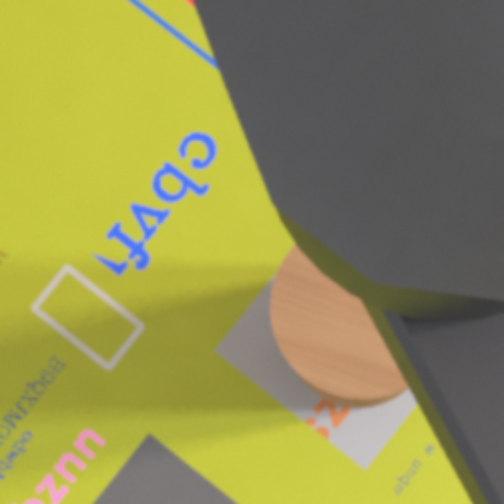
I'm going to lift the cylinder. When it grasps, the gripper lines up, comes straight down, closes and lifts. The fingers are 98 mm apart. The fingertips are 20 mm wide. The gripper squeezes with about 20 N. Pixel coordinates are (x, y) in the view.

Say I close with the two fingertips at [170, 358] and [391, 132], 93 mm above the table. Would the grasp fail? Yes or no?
Yes
